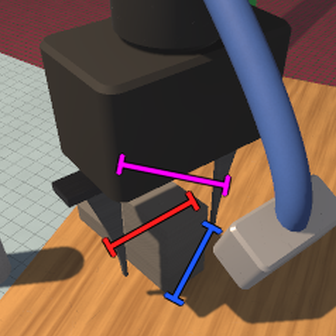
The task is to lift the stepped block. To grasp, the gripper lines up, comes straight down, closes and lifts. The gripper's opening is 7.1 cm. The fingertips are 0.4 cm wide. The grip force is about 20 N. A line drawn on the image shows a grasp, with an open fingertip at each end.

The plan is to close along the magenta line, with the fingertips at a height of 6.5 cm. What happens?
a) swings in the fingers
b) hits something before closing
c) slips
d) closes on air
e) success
d
